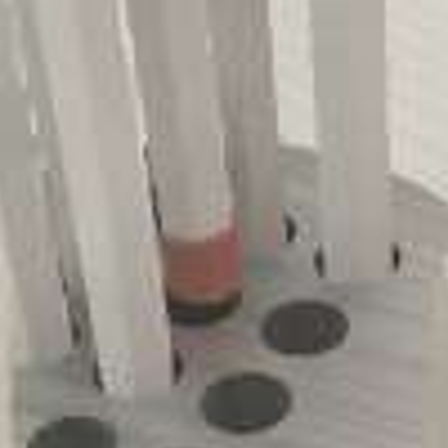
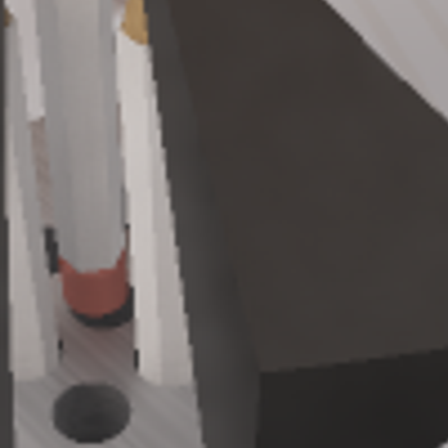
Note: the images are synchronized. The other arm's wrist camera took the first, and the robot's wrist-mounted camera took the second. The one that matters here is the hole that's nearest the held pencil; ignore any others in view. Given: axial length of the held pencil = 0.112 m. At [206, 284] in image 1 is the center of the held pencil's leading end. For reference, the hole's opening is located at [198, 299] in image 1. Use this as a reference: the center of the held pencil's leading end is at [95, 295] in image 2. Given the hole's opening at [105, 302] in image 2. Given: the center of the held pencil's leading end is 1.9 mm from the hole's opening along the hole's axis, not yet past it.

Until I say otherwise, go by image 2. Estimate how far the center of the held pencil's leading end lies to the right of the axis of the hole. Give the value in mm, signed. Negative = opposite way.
-1.5

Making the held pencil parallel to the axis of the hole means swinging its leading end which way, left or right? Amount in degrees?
0.7° right

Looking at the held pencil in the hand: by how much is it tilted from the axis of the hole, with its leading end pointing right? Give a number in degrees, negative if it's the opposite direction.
-0.7

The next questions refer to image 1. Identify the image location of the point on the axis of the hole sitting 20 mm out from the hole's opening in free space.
[183, 180]

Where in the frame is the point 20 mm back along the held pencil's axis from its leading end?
[189, 163]

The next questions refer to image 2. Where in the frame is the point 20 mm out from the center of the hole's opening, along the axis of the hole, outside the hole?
[97, 216]

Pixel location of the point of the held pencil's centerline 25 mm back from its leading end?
[86, 187]

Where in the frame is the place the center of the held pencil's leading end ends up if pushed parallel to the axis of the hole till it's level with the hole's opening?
[96, 302]

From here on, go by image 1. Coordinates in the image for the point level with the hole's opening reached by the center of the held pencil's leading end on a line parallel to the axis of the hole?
[208, 295]
